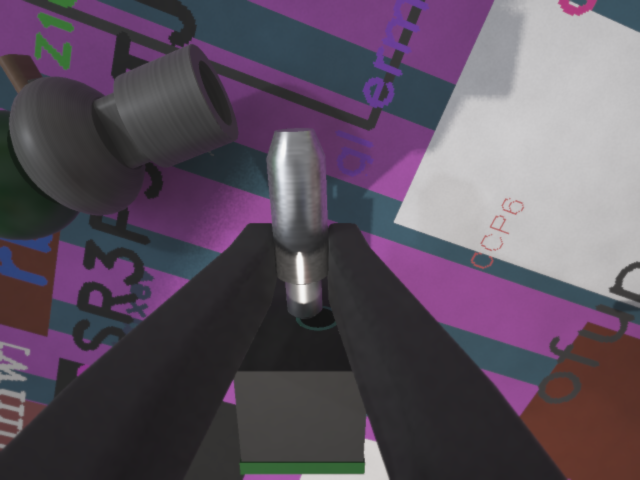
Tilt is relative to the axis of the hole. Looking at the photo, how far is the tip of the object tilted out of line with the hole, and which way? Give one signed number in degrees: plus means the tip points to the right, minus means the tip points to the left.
2°
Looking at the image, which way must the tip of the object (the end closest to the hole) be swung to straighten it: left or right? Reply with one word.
left
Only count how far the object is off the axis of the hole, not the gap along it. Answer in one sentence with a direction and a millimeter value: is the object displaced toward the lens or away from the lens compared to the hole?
It is displaced 2.4 mm away from the lens.
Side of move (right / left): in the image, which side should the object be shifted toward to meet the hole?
Right
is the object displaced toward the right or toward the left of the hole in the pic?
toward the left
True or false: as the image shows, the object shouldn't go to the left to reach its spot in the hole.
True
